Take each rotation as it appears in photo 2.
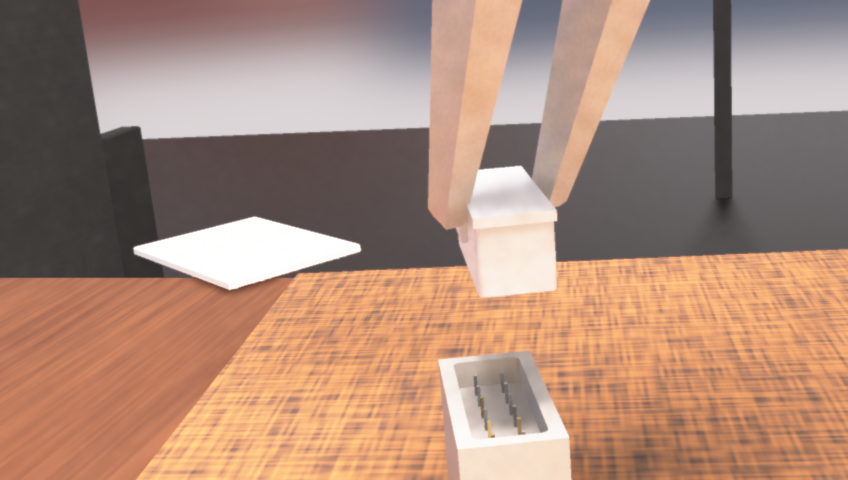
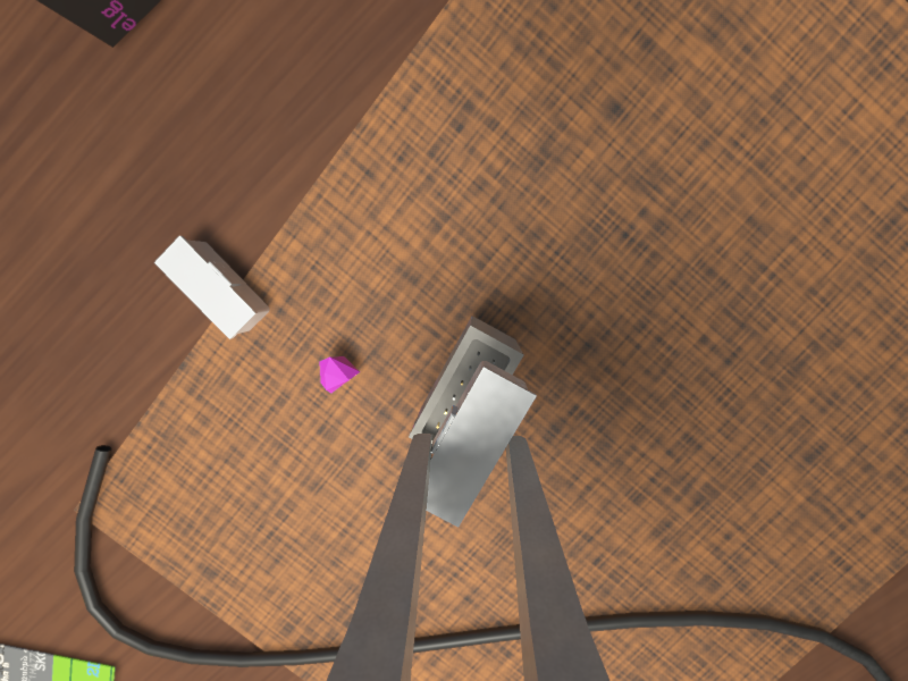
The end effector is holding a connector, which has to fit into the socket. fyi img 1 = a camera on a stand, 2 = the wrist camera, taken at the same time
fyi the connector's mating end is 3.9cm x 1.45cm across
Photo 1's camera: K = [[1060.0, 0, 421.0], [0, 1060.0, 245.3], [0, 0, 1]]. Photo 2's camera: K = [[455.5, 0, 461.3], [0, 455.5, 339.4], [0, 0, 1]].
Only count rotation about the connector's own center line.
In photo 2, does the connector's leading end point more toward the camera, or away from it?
away
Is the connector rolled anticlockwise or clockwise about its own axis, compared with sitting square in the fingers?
clockwise
